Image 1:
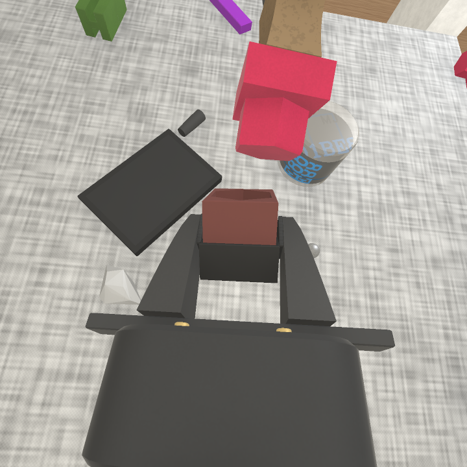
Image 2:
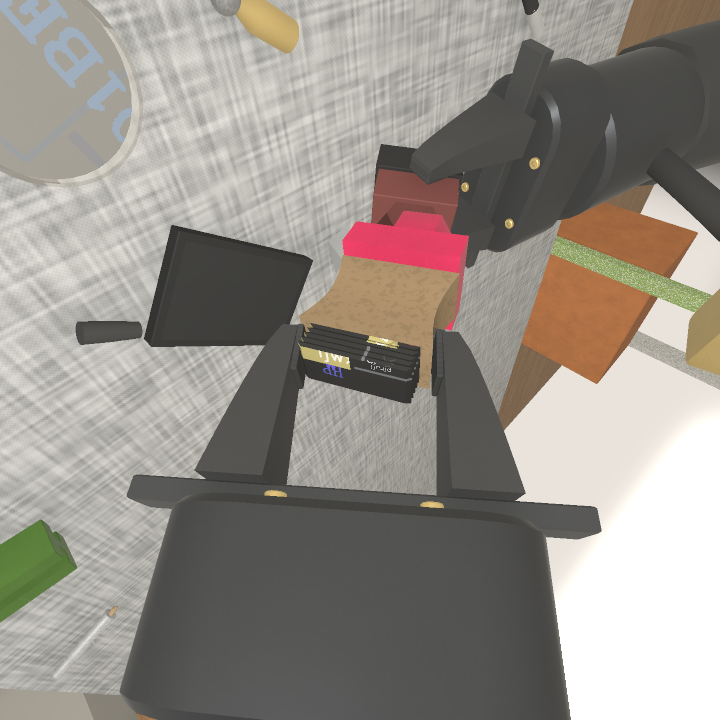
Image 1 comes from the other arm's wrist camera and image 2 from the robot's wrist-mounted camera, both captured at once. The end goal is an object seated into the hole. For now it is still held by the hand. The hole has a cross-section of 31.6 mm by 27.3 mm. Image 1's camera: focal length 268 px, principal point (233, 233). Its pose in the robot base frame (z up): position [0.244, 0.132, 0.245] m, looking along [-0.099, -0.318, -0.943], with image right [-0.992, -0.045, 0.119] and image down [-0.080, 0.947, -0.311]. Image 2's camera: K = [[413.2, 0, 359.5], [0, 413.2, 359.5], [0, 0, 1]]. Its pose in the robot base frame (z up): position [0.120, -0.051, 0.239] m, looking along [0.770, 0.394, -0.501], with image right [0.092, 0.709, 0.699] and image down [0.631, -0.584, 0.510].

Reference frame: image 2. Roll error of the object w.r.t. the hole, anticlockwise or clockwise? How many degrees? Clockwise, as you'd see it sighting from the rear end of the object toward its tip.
anticlockwise, 9 degrees
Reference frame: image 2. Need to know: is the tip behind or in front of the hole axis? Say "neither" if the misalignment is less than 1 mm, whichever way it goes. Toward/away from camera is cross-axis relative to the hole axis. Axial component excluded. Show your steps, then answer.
Image 2: tip at (422, 241), hole at (409, 230)
Image 1: tip at (266, 153), hole at (241, 194)
Let g be the gap along the axis, d the offset away from image 2's camera, and s the offset to the right in image 2
s ≈ 5.9 mm
In image 2 it looks 3.9 mm out along the axis: 0.63 g + 0.77 d - 0.02 s = 3.9
In image 1 it looks 17.6 mm out along the axis: 0.99 g - 0.16 s = 17.6
Solving: g = 18.7 mm, d = -10.1 mm
So: in front
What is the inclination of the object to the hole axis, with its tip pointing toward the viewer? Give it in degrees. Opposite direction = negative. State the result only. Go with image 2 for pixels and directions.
-8
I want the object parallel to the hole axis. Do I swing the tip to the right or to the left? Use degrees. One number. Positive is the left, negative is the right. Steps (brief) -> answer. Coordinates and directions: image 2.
Tip at (422, 241)
50 mm back along its center line: (381, 320)
If it were straight, that would be at (411, 340)
The difference has a component of 32.1 px to the left
At about 2.98 px/mm, that's 32.1 / 2.98 = 10.8 mm
Its rear end leans asin(10.8 / 50) = 12° that way, so its tip points to the right
So: 12
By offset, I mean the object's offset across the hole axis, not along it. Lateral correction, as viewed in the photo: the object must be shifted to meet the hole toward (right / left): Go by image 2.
Left
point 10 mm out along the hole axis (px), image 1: (242, 172)
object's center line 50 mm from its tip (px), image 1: (286, 31)
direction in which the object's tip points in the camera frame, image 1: [-0.15, 0.98, 0.09]
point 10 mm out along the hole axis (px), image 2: (407, 245)
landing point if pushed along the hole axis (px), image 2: (425, 212)
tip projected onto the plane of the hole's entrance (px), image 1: (264, 196)
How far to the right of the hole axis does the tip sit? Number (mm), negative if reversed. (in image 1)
10.5
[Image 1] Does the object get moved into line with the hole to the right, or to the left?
left
